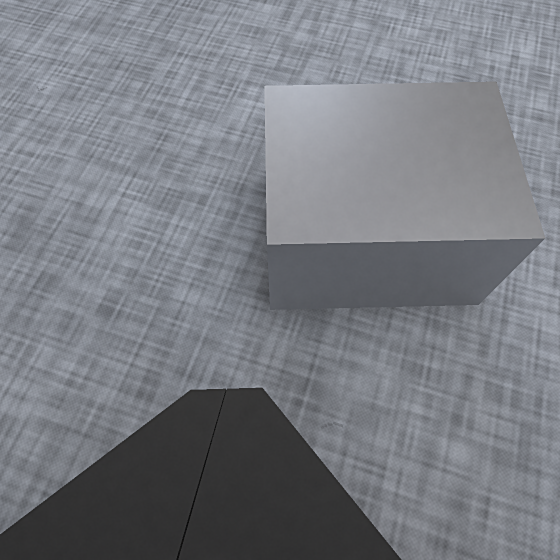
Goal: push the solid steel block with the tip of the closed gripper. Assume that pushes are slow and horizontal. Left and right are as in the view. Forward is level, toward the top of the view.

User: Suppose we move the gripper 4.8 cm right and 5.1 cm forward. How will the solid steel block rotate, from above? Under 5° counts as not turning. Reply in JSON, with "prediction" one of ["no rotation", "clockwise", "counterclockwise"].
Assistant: {"prediction": "counterclockwise"}

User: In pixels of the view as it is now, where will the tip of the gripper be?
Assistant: (430, 203)
